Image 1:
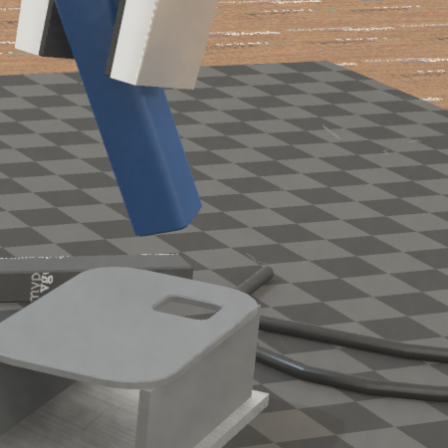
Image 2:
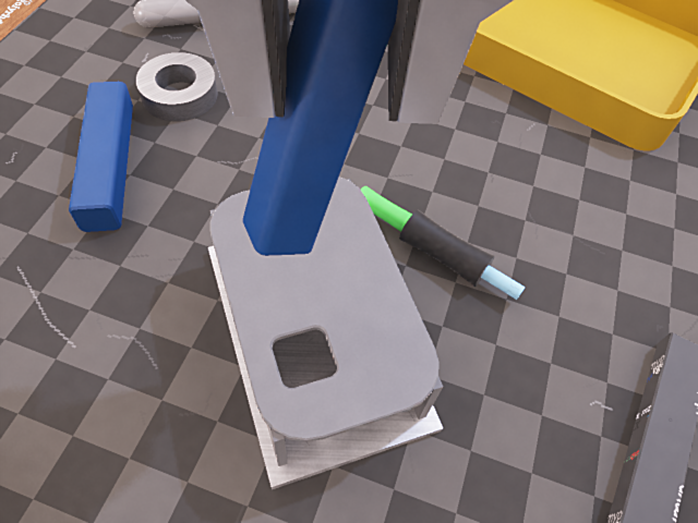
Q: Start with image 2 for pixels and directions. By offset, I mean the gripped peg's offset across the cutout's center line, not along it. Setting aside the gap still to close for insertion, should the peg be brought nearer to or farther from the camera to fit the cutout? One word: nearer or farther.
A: nearer
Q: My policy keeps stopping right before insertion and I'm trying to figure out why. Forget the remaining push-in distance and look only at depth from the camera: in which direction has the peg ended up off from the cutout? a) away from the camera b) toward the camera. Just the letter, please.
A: a
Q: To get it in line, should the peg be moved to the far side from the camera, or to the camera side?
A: To the camera side, 21.4 mm.
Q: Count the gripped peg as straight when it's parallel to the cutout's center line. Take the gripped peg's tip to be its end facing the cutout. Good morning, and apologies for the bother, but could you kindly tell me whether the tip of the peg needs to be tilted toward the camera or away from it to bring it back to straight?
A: Away
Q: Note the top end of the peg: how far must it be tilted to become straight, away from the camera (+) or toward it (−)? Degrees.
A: -16°
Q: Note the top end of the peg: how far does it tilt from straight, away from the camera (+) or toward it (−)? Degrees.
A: 16°
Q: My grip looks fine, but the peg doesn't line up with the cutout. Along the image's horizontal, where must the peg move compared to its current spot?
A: To the right of it.
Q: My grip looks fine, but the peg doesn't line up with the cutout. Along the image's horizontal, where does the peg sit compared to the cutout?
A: To the left of it.
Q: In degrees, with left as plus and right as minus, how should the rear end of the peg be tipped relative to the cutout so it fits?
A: +16°
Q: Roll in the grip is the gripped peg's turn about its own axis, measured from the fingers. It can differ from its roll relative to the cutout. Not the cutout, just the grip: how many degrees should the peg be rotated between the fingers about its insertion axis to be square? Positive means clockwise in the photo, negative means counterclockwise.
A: 24°
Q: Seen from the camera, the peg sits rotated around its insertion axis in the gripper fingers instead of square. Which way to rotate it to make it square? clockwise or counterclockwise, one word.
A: clockwise
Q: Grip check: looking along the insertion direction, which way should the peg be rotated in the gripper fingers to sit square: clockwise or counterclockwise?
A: Clockwise
